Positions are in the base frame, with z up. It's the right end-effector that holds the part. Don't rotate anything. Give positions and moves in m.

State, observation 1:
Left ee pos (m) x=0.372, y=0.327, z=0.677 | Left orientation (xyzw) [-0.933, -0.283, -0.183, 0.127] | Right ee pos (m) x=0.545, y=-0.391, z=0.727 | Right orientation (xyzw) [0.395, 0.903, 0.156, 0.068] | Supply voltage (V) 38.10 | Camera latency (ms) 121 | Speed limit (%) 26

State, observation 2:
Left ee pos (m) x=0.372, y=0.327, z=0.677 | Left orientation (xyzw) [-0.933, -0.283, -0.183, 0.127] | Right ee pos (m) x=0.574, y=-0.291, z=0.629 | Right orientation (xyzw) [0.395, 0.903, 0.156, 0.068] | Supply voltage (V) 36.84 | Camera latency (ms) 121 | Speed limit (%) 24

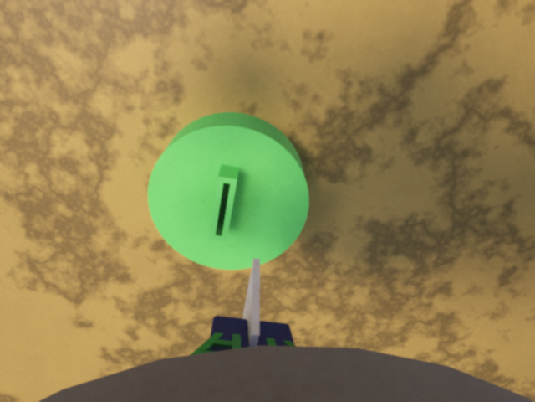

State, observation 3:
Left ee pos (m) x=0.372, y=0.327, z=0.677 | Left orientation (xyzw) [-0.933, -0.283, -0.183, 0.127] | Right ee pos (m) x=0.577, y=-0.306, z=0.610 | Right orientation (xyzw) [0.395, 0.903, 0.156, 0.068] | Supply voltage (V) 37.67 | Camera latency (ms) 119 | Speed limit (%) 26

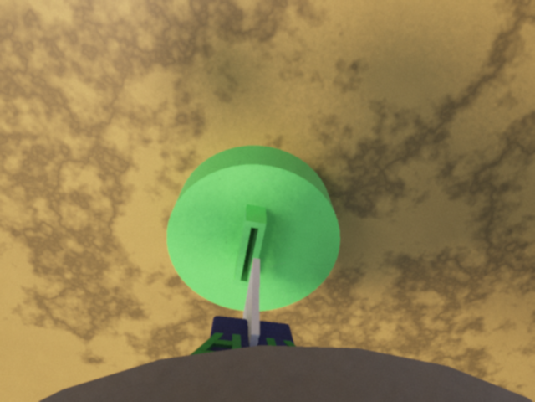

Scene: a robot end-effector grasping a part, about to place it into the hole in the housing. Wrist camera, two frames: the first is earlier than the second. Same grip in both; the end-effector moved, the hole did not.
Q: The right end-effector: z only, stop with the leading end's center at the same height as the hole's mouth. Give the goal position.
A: x=0.577, y=-0.306, z=0.592

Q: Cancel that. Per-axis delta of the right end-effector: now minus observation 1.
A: x=0.032, y=0.085, z=-0.117

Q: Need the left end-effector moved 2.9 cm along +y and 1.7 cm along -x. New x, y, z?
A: x=0.355, y=0.356, z=0.677
